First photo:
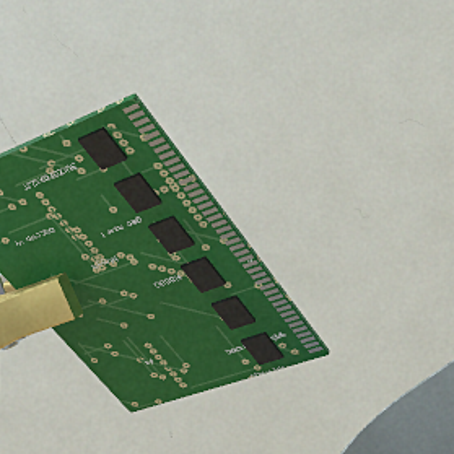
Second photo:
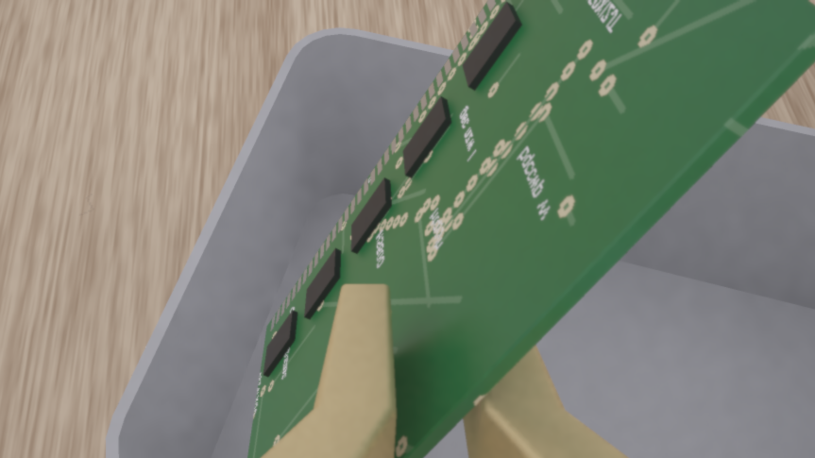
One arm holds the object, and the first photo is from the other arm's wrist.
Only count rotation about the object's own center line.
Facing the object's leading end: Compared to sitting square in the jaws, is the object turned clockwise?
No
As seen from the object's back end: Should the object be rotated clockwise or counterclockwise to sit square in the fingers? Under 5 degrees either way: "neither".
Counterclockwise
